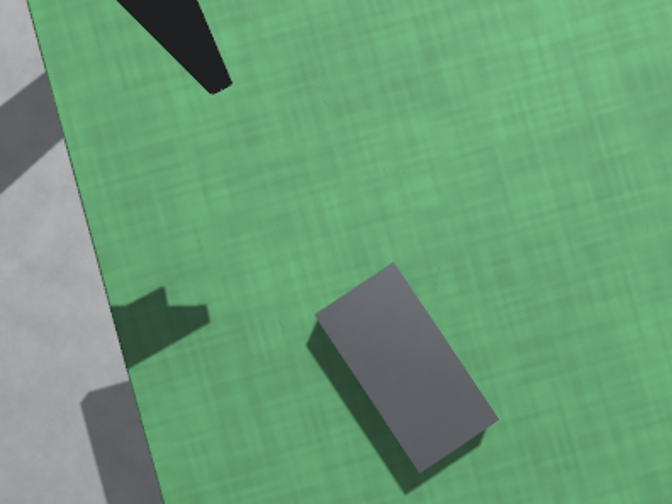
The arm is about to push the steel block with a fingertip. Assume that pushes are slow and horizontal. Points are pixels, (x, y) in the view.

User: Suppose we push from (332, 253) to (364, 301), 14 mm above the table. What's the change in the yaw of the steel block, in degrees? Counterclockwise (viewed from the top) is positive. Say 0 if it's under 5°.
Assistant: 0
